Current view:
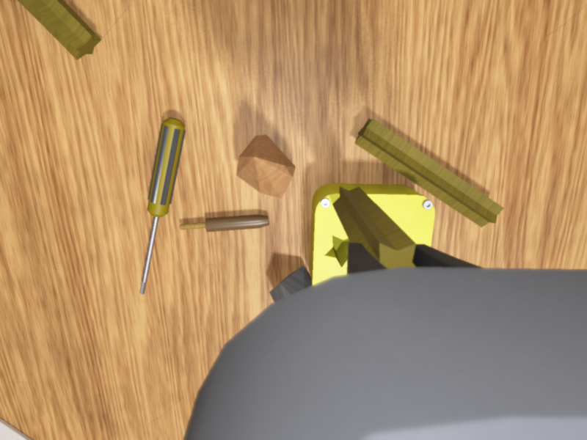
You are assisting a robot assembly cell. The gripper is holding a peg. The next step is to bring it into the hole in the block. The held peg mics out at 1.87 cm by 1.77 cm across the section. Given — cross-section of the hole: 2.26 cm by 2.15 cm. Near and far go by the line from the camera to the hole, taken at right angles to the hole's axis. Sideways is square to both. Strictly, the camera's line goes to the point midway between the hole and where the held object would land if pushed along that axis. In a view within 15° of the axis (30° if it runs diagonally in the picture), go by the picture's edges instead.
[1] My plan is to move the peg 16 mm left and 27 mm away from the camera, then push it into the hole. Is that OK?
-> Yes. It's already straight, so go ahead.
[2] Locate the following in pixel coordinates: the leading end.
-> [348, 199]
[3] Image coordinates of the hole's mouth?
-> [342, 250]
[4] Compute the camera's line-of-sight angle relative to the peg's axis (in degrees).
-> 15 degrees
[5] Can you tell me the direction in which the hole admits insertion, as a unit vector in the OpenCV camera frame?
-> [-0.01, -0.28, 0.96]
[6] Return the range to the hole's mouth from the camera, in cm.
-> 23.1 cm
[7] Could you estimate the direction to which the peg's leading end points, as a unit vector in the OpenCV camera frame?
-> [0.00, -0.26, 0.97]
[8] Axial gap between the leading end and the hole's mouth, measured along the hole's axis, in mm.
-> 0 mm
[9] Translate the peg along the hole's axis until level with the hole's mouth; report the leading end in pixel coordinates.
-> [348, 199]
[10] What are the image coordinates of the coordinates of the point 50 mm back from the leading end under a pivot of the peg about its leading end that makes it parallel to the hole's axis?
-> [364, 224]
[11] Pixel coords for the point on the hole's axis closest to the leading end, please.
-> [342, 250]
